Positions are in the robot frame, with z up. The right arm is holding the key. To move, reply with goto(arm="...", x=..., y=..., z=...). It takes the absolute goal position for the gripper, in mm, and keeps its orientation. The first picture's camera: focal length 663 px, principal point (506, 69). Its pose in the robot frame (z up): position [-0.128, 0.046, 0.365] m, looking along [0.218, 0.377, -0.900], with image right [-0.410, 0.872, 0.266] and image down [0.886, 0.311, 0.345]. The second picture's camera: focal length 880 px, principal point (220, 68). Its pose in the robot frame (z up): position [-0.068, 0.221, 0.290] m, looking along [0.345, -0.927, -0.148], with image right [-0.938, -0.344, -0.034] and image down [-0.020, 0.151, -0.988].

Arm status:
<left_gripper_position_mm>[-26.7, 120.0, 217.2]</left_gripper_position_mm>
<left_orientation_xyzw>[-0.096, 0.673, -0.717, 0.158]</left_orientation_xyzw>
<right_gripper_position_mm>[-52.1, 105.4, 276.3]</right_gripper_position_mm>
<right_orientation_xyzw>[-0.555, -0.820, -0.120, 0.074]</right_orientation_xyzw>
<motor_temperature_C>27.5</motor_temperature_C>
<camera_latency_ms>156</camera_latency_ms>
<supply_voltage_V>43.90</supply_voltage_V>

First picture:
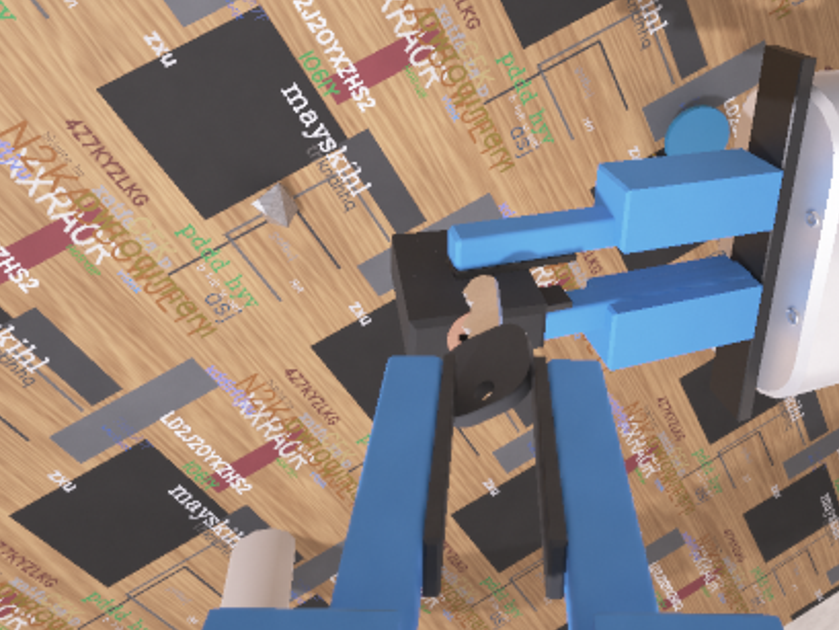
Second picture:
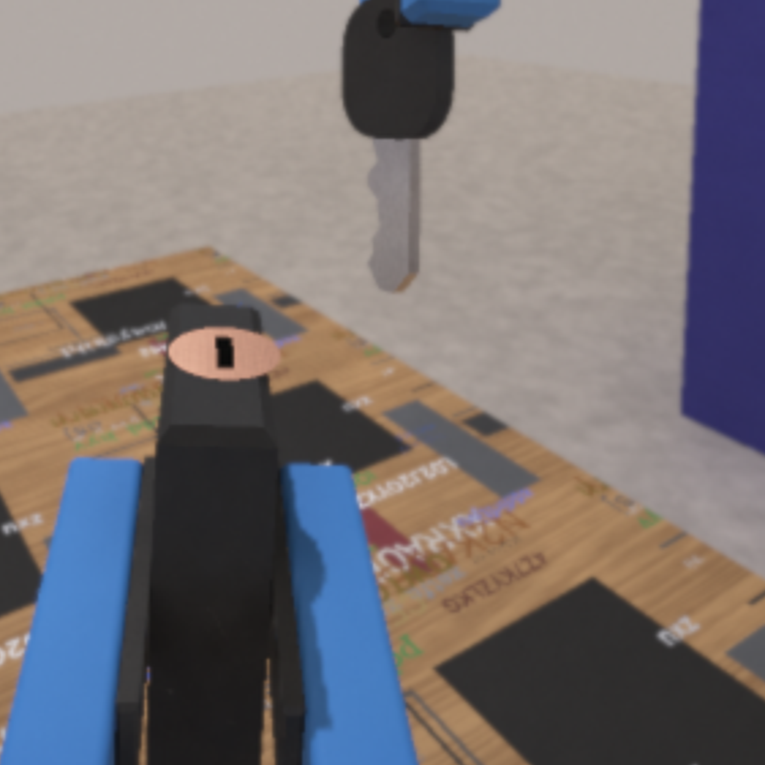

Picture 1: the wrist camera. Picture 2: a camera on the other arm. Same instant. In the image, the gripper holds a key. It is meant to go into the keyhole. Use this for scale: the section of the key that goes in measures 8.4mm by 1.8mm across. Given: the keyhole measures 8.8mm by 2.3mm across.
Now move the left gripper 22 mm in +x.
goto(arm="left", x=-4.7, y=120.0, z=217.2)
